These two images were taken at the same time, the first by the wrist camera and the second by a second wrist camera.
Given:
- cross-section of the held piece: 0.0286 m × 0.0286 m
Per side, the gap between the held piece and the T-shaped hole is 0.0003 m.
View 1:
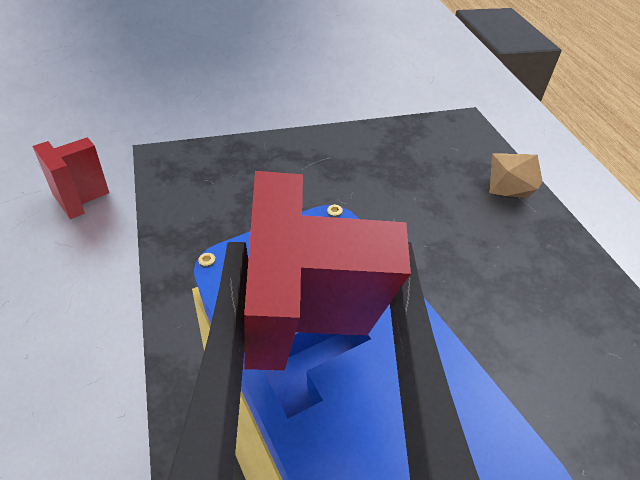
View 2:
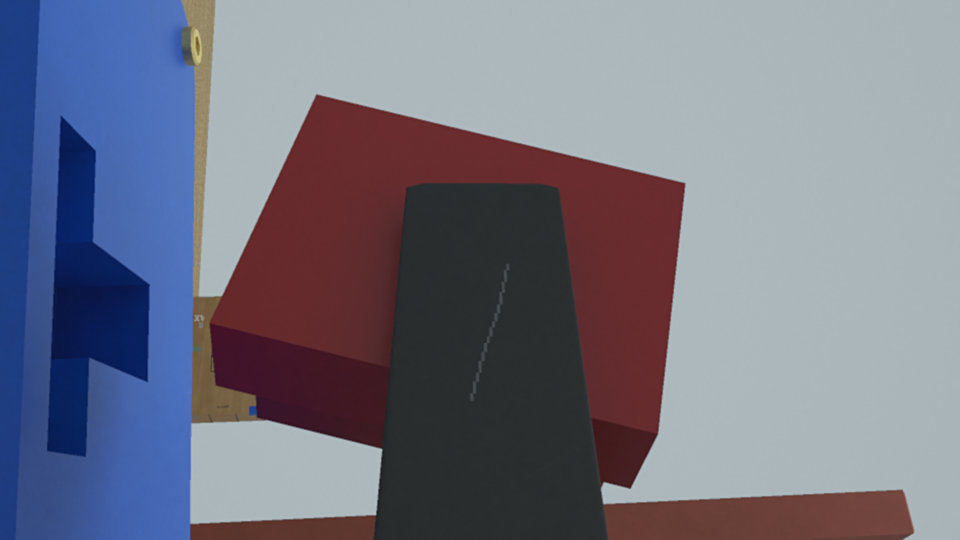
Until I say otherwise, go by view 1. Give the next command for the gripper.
Tilt the held piece's rear end 7 degrees to the left and 15 degrees further from the camera, pivoting on its leading end. Roll it 27 degrees anticlockwise, as seen from its rear end. Move the held piece 1 mm to the right. Then slide it straight in.
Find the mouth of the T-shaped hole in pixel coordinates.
(313, 346)
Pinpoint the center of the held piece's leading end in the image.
(308, 311)
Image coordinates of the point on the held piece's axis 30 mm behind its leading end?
(325, 258)
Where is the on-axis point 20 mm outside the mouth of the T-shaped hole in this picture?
(312, 301)
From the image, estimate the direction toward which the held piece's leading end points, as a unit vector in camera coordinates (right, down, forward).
[-0.13, 0.46, 0.88]
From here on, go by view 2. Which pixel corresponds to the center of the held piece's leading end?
(270, 296)
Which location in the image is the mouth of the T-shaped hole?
(107, 308)
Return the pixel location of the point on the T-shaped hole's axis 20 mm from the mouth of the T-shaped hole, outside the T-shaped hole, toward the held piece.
(312, 300)
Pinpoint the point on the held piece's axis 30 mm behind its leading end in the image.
(568, 370)
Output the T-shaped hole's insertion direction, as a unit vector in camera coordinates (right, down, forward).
[-1.00, 0.04, -0.03]
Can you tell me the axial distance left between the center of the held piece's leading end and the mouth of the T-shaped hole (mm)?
16 mm
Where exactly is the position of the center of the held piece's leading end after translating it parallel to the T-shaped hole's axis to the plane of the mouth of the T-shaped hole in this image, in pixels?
(105, 303)
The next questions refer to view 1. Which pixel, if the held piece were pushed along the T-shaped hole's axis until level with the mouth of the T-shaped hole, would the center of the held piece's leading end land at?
(309, 346)
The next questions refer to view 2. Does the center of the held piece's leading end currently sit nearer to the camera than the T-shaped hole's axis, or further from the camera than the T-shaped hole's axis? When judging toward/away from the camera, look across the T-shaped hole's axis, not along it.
Nearer
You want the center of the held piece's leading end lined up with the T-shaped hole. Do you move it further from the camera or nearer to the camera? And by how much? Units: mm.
Further, 1 mm
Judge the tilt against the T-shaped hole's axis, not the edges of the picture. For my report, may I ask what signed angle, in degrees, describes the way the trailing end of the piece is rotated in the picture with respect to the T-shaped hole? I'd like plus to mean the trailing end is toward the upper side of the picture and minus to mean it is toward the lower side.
-16°
